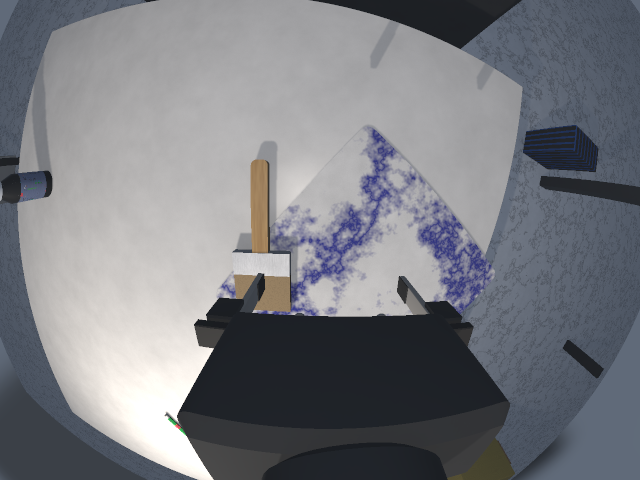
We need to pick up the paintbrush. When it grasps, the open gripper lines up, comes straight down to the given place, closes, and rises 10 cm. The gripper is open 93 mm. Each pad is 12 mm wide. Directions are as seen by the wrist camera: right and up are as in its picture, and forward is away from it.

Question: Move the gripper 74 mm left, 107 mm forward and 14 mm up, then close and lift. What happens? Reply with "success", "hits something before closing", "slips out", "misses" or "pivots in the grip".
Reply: success
